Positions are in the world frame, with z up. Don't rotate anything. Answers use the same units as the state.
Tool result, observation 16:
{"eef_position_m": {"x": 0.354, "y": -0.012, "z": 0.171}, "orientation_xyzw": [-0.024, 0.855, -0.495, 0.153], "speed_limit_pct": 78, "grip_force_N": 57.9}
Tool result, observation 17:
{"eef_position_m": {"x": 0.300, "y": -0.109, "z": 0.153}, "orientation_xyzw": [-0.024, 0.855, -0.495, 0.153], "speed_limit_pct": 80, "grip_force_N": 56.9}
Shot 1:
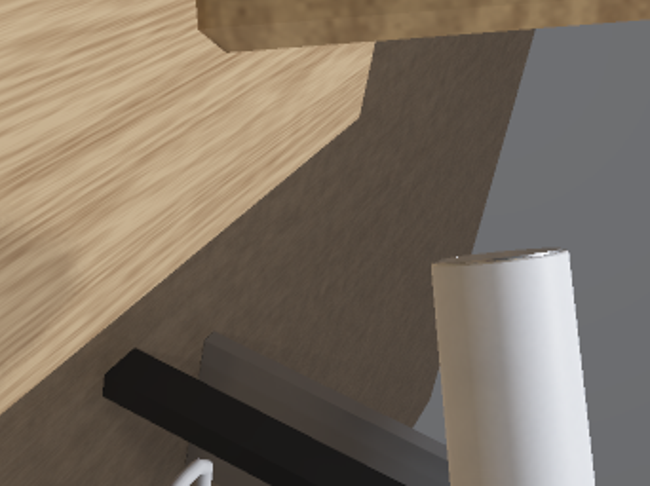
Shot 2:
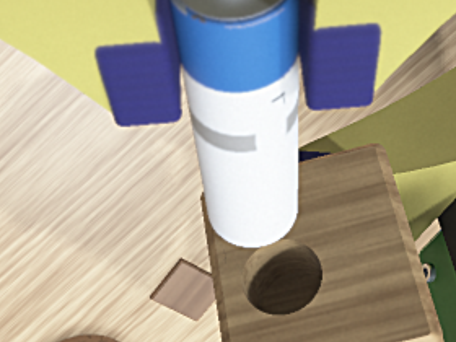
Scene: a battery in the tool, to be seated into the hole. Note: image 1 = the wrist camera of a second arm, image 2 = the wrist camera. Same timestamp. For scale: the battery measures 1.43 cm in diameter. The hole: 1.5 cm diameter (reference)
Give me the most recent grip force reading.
56.9 N
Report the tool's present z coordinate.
0.153
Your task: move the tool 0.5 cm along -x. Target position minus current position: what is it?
{"x": -0.005, "y": 0.000, "z": 0.000}
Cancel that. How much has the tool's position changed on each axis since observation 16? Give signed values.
{"x": -0.054, "y": -0.097, "z": -0.018}
